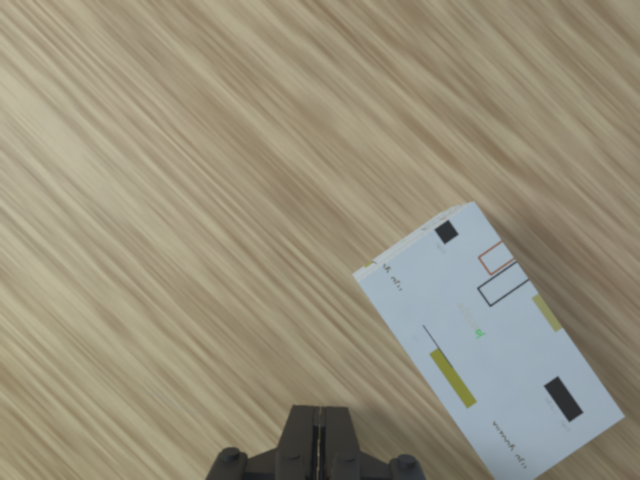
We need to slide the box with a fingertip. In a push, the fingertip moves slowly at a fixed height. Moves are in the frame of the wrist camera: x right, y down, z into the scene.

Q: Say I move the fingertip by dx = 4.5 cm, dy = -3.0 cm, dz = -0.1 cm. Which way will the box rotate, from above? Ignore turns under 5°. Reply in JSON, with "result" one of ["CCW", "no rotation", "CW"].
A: {"result": "no rotation"}
